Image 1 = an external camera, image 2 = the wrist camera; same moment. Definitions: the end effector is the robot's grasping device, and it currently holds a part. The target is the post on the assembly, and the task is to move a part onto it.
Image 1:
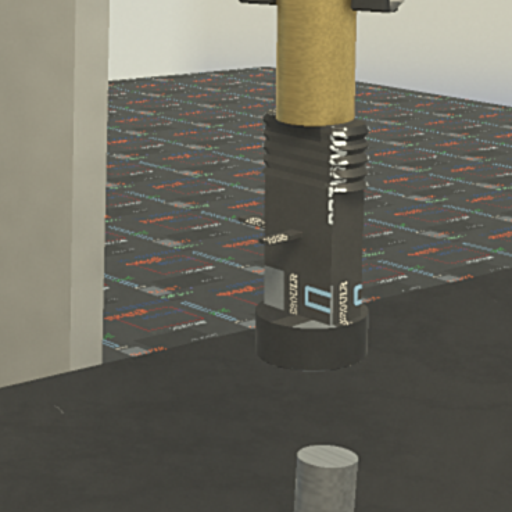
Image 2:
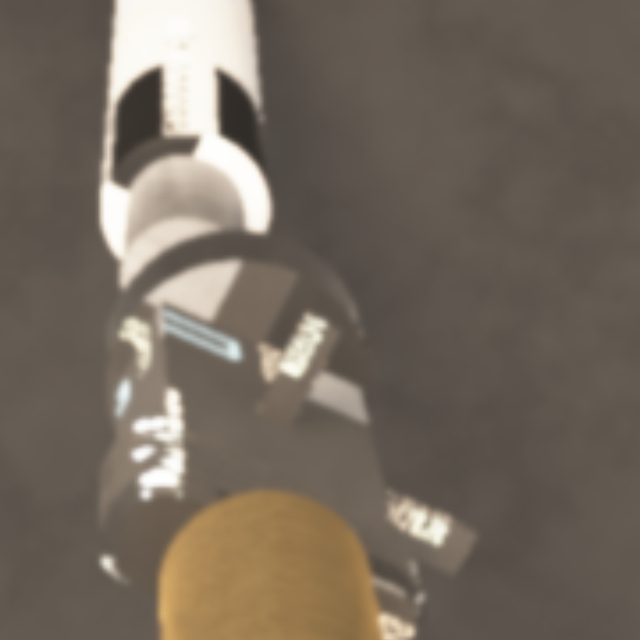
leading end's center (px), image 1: [310, 351]
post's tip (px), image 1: [327, 456]
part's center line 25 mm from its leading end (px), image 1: [313, 227]
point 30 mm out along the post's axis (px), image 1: [337, 311]
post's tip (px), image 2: [185, 278]
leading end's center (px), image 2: [233, 350]
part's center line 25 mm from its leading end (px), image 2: [249, 466]
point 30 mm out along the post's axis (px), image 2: [186, 418]
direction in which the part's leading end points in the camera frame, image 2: [-0.03, -0.37, 0.93]
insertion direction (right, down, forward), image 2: [0.00, -0.42, 0.91]
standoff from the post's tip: 21.9 mm
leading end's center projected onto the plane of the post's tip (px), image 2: [229, 253]
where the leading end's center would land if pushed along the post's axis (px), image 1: [304, 456]
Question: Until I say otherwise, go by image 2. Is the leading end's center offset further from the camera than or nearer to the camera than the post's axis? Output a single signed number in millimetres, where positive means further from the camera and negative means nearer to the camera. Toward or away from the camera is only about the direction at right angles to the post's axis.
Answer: -2.4
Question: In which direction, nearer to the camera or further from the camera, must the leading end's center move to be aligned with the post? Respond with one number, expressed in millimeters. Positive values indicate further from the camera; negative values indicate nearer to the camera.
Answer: +2.4
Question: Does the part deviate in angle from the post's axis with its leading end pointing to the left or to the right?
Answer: left
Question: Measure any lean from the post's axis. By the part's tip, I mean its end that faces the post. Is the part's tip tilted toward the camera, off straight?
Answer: No.
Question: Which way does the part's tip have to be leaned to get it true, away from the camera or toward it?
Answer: Toward
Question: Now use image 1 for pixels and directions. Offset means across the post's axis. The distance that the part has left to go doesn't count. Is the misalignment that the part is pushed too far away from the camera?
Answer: No
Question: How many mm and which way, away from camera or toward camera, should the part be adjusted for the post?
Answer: 1.2 mm away from the camera.
